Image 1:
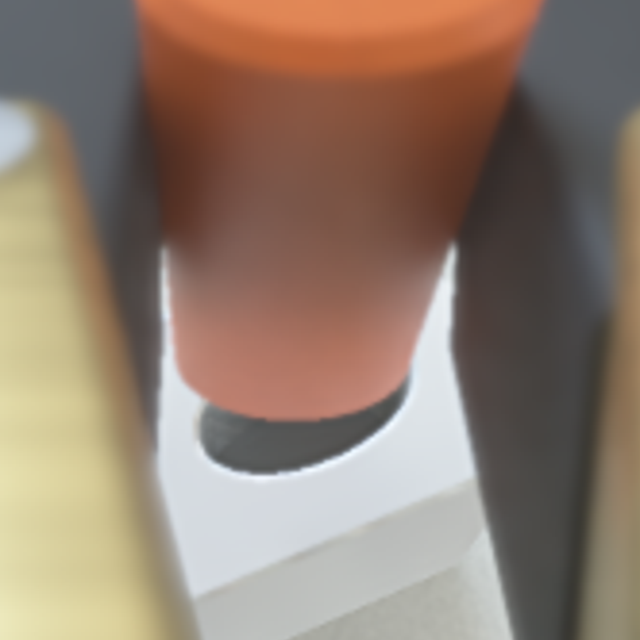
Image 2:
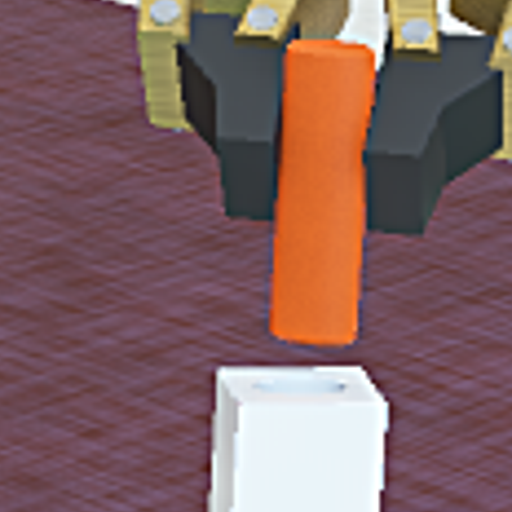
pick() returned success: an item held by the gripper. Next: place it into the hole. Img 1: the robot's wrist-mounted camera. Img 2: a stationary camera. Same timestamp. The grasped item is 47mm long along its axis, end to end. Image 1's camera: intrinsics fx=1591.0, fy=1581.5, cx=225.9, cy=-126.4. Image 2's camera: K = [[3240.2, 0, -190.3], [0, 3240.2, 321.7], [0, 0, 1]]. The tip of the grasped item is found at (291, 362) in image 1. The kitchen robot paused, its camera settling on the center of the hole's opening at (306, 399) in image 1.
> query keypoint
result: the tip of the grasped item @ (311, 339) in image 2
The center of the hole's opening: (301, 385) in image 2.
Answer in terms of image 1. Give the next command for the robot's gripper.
Turn the item 22° anticlockwise, as seen from its top. Move the item 1.2 mm to the right. Then guide it straight in.
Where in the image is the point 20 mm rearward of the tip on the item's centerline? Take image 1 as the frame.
(306, 244)
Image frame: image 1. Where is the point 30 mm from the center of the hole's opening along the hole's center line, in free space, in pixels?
(335, 231)
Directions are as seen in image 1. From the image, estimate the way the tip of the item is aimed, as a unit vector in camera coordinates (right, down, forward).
[0.00, 0.54, 0.84]
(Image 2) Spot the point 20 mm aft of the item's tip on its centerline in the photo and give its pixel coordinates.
(320, 215)
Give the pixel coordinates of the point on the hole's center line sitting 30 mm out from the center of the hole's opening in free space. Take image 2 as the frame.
(313, 200)
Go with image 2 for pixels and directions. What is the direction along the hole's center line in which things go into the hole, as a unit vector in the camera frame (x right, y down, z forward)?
[-0.01, 0.94, 0.33]
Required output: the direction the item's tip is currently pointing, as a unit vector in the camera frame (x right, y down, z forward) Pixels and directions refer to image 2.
[-0.01, 0.94, 0.33]
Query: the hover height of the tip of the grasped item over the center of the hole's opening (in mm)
7.7
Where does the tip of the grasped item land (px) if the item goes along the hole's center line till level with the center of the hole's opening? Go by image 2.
(308, 386)
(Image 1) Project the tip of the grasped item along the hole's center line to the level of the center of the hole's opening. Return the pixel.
(287, 396)
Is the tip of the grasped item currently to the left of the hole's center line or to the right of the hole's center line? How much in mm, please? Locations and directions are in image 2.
1.2 mm right
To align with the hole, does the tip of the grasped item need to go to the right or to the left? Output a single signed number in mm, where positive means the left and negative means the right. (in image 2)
1.2
